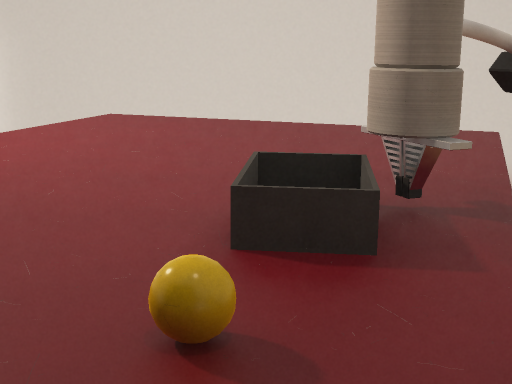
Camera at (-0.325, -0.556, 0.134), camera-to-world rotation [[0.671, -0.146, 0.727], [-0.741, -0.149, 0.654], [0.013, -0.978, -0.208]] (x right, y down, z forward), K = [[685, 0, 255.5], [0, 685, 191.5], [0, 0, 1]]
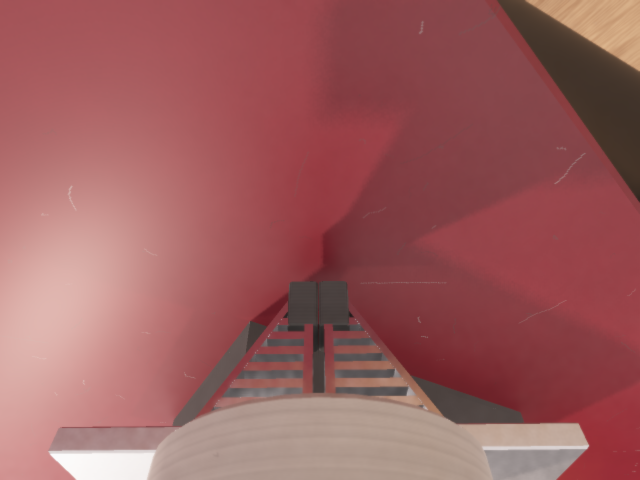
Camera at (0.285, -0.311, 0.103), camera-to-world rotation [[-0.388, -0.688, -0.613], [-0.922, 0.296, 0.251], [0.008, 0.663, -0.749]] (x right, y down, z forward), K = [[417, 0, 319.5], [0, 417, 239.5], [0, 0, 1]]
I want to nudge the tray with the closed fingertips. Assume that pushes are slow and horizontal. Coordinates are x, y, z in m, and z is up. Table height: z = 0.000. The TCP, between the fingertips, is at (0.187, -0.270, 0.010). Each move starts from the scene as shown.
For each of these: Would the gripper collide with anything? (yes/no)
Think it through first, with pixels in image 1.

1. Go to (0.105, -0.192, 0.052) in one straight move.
Path of the gripper's tip: (408, 196) to (277, 147)
Height above the table: 0.010 m to 0.052 m
After 0.022 m, a finger hits the tray at (366, 154).
Answer: yes

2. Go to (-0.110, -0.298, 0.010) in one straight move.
Path of the gripper's tip: (408, 196) to (161, 291)
Height above the table: 0.010 m to 0.010 m
After 0.034 m, a finger hits the tray at (367, 158).
Answer: yes

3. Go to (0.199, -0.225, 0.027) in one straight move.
Path of the gripper's tip: (408, 196) to (372, 168)
Height above the table: 0.010 m to 0.027 m
Nothing is in the way.
Answer: no

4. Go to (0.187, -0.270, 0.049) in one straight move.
Path of the gripper's tip: (408, 196) to (411, 151)
Height above the table: 0.010 m to 0.049 m
Nothing is in the way.
Answer: no

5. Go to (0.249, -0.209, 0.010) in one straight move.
Path of the gripper's tip: (408, 196) to (384, 177)
Height above the table: 0.010 m to 0.010 m
Nothing is in the way.
Answer: no
